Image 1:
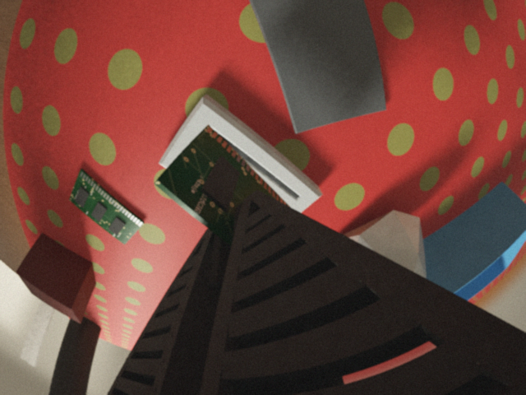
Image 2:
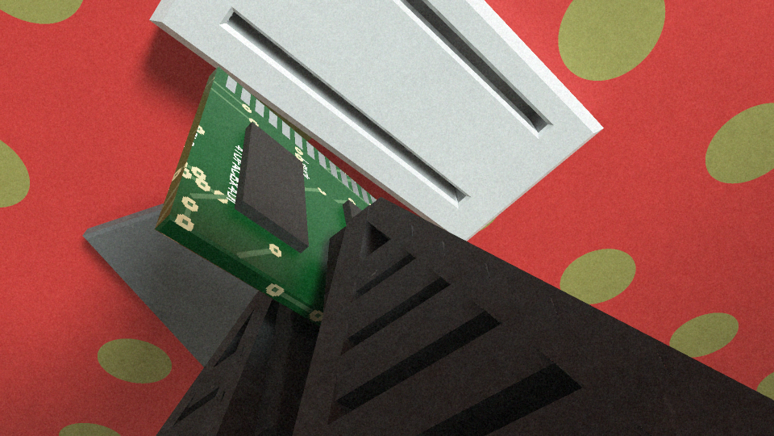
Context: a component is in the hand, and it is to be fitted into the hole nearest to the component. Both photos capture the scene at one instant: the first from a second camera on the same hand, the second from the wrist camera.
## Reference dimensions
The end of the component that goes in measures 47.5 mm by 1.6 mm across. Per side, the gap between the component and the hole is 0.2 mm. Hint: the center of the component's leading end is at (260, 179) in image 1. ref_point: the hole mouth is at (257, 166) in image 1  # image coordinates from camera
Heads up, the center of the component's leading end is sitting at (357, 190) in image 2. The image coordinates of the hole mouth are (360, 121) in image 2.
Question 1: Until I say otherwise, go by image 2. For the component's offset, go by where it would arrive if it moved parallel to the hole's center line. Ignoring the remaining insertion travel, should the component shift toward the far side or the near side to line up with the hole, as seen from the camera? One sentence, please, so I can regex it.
It should shift toward the near side.
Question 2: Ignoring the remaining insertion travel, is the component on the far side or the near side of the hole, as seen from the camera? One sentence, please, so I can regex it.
It is on the far side.
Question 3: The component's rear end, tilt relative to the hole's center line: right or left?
right
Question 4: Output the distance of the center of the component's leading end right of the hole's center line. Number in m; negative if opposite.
-0.0004
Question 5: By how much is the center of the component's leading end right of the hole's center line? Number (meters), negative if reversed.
-0.0004
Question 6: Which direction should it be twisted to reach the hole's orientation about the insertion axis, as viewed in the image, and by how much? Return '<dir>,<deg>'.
counterclockwise,7
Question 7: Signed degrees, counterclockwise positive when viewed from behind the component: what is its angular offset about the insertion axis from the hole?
-7
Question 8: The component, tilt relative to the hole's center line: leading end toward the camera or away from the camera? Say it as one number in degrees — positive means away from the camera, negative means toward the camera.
1
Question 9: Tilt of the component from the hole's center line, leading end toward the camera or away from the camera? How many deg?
1° away
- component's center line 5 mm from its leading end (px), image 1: (259, 187)
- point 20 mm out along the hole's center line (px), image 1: (259, 195)
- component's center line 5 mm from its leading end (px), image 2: (362, 210)
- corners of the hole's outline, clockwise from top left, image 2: (233, 12), (466, 197), (458, 204), (225, 24)
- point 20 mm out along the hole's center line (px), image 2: (360, 189)
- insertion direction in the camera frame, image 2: [-0.05, -0.58, 0.81]
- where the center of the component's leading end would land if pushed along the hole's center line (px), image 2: (358, 139)
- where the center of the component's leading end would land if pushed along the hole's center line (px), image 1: (258, 158)
